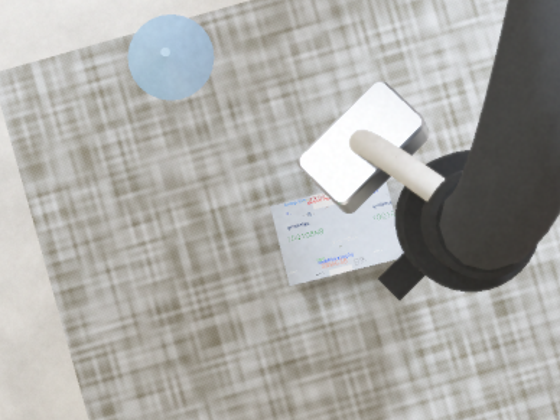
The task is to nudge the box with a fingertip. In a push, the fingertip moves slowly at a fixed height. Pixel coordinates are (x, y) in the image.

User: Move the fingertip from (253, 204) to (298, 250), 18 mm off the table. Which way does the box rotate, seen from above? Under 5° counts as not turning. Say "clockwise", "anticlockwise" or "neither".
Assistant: anticlockwise
